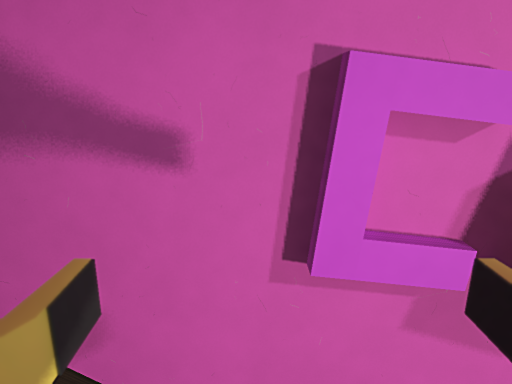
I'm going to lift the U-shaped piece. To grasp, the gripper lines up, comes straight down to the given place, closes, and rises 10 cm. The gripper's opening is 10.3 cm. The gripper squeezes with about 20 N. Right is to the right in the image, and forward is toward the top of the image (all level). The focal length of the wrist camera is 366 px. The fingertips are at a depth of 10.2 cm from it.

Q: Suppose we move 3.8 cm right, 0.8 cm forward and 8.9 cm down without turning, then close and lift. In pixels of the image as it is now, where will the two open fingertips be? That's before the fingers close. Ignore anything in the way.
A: (243, 180) and (445, 180)

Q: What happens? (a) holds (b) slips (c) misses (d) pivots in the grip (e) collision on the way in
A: a
